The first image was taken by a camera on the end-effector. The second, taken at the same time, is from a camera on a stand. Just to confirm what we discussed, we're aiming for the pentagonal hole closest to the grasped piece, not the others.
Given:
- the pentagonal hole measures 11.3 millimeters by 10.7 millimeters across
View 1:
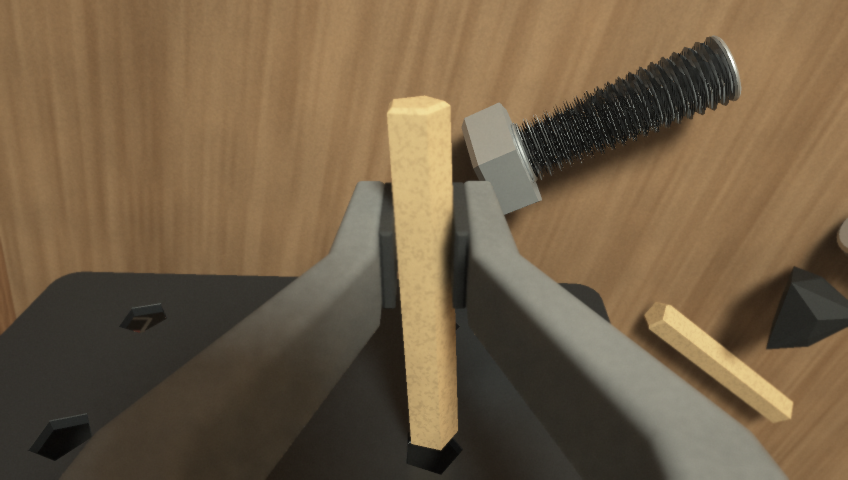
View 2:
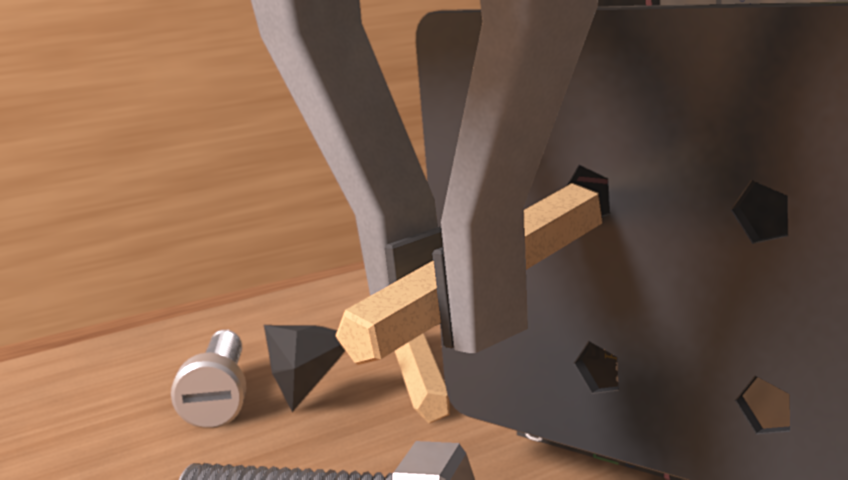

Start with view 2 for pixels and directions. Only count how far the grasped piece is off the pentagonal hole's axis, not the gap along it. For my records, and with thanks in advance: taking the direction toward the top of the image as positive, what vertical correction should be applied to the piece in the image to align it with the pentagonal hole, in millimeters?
+2 mm

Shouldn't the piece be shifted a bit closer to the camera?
Yes

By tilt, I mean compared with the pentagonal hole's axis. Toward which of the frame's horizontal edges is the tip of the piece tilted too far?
Toward the top edge

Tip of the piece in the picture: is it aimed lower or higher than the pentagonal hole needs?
higher

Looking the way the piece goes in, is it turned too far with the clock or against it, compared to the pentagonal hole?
Against it

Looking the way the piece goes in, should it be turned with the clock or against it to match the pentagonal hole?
With it
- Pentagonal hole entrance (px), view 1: [431, 448]
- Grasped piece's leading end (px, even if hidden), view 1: [432, 434]
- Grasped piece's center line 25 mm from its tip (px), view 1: [427, 330]
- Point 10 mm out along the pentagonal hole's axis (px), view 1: [432, 413]
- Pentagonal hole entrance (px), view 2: [588, 194]
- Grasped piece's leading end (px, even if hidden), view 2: [584, 206]
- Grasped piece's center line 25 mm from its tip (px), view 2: [508, 251]
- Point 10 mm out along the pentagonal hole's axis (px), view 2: [557, 205]
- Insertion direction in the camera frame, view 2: [0.68, -0.24, 0.69]
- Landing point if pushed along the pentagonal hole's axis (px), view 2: [588, 204]
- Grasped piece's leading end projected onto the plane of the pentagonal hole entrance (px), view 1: [432, 439]
